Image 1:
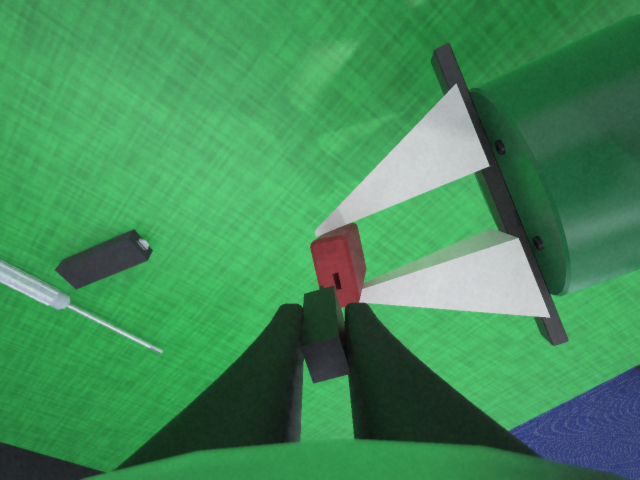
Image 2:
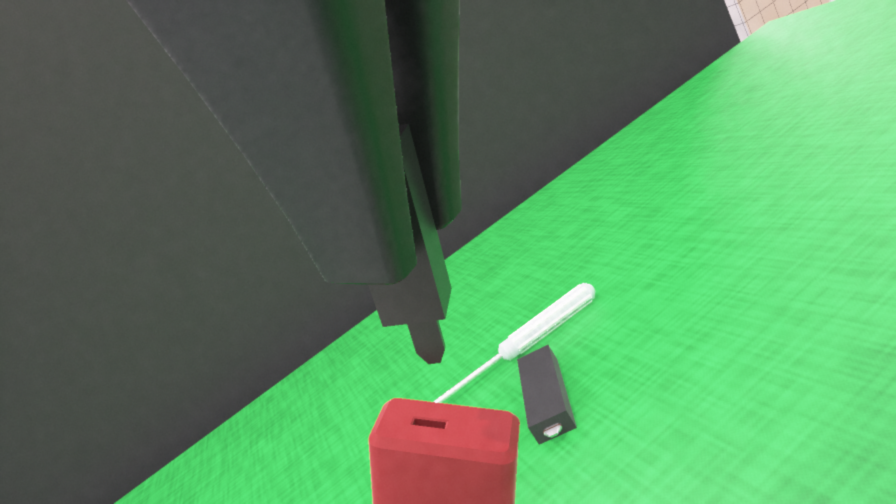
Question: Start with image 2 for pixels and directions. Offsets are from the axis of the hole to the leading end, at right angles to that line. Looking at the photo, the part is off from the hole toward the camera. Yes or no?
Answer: No

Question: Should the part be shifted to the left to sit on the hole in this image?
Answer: Yes

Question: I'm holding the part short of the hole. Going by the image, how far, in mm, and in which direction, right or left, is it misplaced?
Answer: 1.0 mm, right

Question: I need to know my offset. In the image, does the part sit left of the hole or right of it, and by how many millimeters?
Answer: Right of it, 1.0 mm

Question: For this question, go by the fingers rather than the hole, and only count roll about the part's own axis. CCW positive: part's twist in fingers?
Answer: +16°

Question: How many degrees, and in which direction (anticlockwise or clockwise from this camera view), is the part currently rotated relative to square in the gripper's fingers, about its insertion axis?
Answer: 16°, anticlockwise

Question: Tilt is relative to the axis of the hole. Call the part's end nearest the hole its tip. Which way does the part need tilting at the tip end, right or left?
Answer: Left

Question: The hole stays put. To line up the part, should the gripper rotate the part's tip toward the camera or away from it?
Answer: Rotate the tip 4° toward the camera.

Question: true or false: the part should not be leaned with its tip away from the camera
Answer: true
